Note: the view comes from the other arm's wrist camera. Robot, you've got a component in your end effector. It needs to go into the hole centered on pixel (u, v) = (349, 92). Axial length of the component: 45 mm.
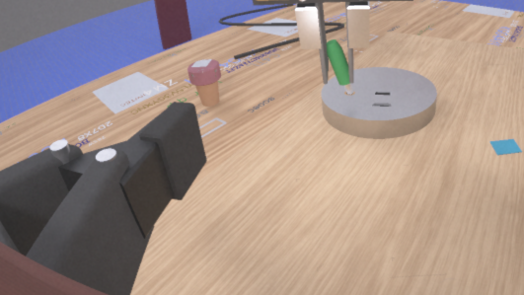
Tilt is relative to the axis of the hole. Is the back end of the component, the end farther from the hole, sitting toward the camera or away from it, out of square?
Toward the camera
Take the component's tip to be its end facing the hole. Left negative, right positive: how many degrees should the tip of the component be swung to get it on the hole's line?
-16.3°
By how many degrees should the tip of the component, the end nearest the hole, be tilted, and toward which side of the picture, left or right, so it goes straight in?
16.3° to the left
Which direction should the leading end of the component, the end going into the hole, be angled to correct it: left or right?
left
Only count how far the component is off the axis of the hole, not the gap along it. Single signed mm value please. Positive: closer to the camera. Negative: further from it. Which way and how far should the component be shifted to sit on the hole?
-18
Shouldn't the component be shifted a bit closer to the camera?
No
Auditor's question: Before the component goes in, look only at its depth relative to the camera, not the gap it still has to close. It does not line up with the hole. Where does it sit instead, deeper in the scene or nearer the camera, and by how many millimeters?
Nearer the camera, 18 mm
